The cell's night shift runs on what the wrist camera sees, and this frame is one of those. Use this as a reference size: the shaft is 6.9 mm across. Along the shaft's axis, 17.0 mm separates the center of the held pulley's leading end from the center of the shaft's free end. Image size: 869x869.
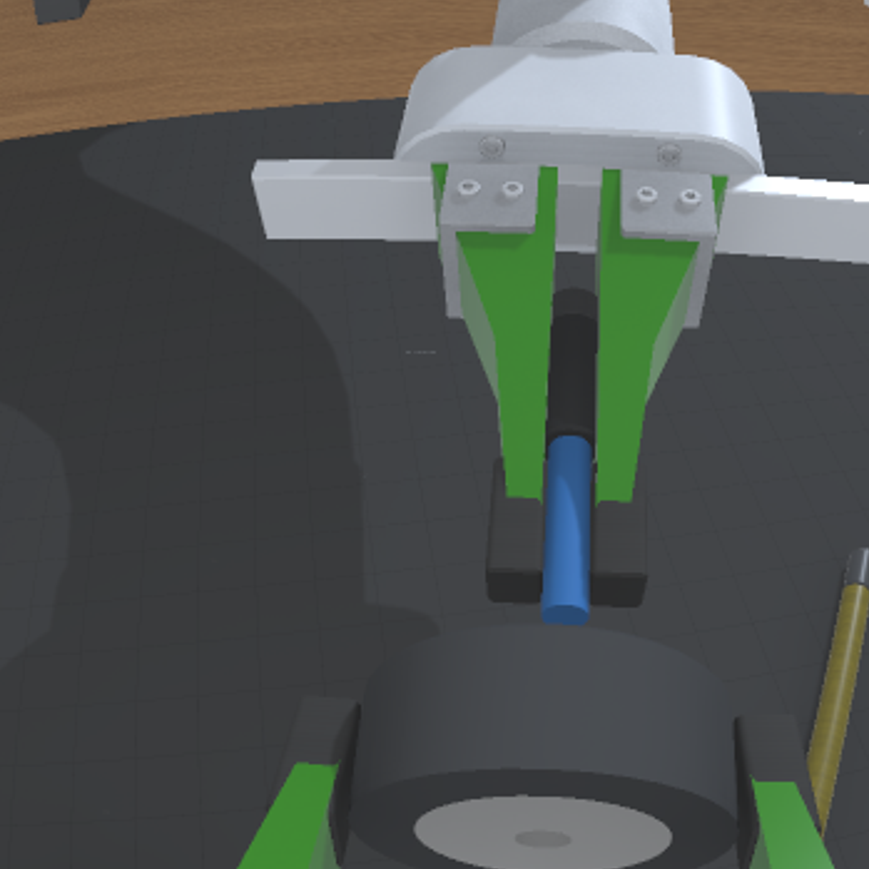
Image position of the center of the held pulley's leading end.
(547, 711)
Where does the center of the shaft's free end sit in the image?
(565, 616)
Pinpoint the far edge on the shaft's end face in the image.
(564, 628)
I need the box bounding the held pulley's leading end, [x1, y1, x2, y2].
[365, 619, 730, 777]
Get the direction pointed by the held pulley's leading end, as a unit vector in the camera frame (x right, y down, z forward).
[0.02, -0.76, 0.65]
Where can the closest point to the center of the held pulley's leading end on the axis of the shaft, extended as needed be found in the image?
(561, 723)
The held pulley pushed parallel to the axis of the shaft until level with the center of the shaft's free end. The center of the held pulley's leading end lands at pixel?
(551, 602)
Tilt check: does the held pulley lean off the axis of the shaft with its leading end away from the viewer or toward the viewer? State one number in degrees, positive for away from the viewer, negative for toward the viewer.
0
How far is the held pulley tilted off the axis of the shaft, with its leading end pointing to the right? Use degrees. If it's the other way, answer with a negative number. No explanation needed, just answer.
0
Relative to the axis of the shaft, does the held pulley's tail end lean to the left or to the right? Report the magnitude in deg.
0°
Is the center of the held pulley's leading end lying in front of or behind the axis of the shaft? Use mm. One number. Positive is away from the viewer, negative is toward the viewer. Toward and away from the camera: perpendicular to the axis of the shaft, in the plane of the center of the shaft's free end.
-4
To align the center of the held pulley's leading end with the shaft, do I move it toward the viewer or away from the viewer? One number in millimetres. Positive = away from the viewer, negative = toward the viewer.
4
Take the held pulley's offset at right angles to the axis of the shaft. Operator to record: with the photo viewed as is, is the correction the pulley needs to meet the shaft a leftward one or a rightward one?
Rightward
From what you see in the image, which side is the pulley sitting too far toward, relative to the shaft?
The left
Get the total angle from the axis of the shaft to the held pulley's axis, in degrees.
0°
